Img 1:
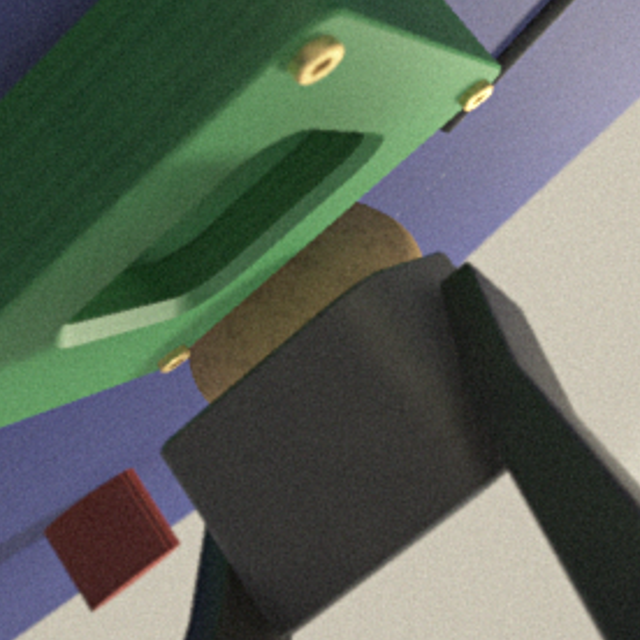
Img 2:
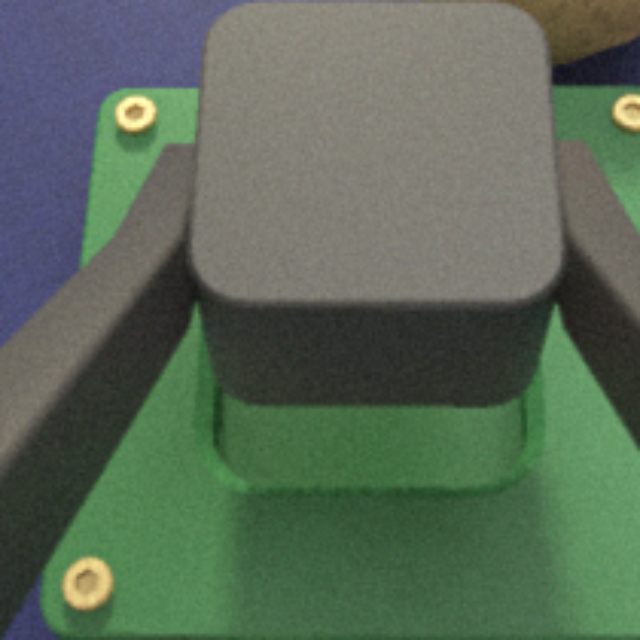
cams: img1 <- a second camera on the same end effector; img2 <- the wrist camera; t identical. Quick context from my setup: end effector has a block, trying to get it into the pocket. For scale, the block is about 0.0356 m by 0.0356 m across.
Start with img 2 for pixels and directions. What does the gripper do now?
Move the block 1 mm closer to the camera. Then slide it straight in.
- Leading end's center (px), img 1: (310, 343)
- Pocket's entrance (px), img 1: (233, 234)
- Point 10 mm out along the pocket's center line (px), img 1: (277, 296)
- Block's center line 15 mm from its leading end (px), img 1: (381, 443)
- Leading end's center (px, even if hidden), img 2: (373, 260)
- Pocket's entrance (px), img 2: (369, 331)
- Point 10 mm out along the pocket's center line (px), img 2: (369, 295)
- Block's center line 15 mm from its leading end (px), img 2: (374, 193)
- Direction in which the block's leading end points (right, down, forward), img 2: [0.02, 0.53, 0.85]
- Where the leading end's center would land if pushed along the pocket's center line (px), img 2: (373, 325)
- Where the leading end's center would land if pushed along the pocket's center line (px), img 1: (233, 236)
